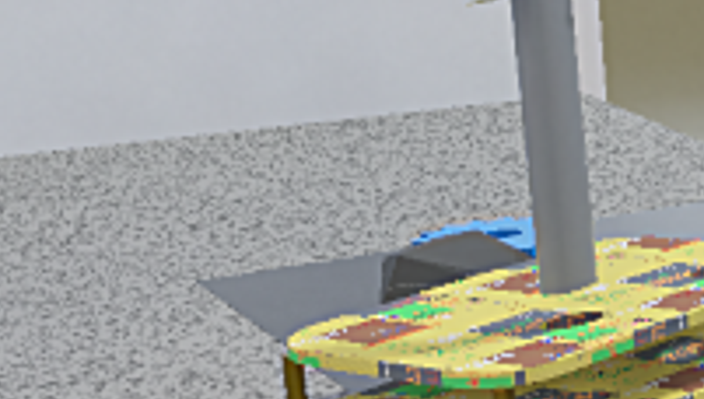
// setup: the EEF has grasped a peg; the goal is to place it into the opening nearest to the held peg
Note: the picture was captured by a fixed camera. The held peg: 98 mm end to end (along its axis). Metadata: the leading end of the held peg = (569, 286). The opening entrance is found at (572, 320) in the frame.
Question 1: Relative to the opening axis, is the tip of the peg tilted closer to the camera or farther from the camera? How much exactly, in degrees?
Farther, 1.8°

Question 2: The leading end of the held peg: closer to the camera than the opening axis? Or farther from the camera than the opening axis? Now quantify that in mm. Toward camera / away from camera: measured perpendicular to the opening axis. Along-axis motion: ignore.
Hard to tell from this view: somewhere between 2.0 mm closer and 13.0 mm farther. A closer look or another angle would help.

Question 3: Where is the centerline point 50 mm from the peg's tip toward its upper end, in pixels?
(548, 73)

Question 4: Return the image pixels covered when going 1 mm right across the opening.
4.3

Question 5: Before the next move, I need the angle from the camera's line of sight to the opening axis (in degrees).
76.7°

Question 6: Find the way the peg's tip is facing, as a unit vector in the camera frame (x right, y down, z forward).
[0.07, 0.96, 0.25]

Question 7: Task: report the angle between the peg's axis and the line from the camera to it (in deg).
75.8°

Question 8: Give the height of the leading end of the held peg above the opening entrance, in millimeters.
8.1 mm

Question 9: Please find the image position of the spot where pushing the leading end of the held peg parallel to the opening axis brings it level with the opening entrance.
(572, 320)

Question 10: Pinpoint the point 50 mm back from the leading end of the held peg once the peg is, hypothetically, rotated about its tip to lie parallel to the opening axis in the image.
(550, 72)
